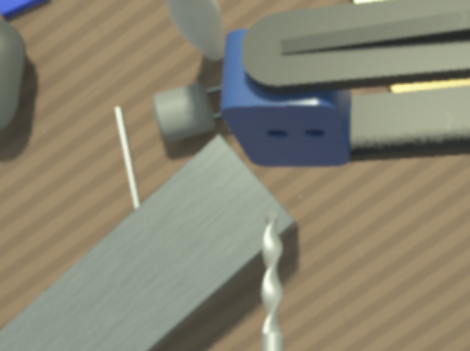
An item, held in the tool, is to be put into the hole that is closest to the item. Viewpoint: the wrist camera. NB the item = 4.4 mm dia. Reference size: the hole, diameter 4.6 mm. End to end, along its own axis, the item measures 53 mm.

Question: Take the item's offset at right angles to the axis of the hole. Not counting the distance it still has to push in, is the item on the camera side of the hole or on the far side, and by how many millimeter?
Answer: On the far side, 2.2 mm.
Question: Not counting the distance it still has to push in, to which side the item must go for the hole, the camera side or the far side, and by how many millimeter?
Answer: To the camera side, 2.2 mm.
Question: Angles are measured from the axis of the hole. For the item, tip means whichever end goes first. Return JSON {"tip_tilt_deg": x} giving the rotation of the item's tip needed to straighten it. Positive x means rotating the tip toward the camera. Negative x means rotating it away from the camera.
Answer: {"tip_tilt_deg": 19}
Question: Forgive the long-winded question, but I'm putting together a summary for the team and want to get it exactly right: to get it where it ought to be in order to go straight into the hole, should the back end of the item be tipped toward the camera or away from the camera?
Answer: Away
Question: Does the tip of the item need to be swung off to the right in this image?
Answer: Yes.
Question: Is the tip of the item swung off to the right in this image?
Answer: No.
